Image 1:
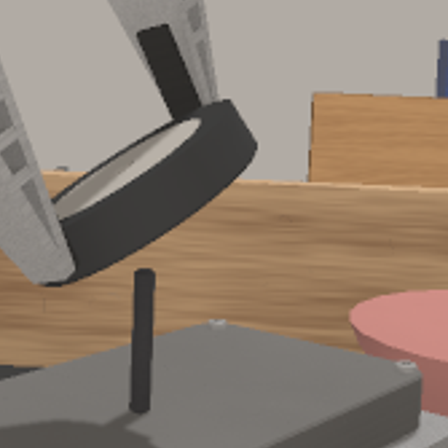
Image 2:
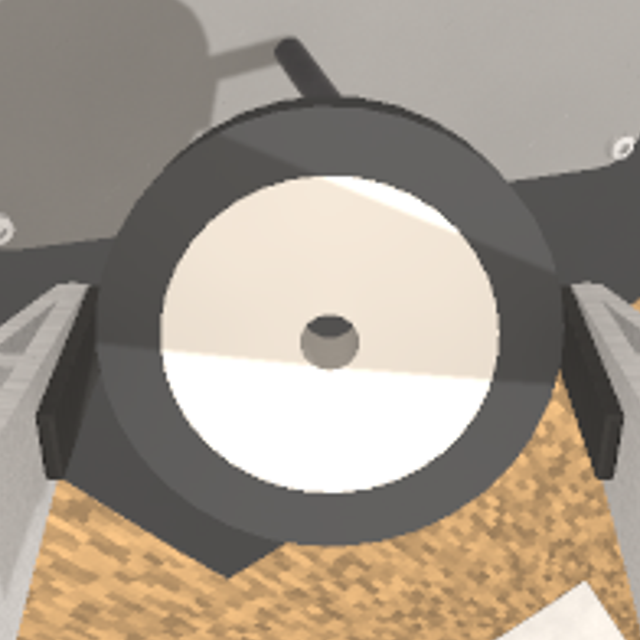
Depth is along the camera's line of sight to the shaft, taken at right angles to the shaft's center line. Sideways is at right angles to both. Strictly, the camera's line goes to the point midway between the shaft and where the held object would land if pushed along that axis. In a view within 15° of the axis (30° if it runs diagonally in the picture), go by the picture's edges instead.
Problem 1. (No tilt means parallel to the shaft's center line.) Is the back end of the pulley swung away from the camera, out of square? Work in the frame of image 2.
No
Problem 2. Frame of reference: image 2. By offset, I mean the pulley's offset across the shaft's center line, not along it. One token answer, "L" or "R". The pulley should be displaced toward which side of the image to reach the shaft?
R
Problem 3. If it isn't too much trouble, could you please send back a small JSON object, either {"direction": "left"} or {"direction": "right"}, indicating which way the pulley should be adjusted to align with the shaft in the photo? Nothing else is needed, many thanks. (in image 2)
{"direction": "right"}
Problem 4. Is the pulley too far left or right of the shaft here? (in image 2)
left
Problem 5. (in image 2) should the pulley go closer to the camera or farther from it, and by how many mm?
closer to the camera, 2.1 mm
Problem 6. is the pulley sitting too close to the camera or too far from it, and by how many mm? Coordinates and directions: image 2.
too far from the camera, 2.1 mm
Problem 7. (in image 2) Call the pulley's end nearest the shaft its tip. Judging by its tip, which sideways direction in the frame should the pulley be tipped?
Left
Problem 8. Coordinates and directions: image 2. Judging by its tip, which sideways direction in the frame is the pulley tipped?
Right
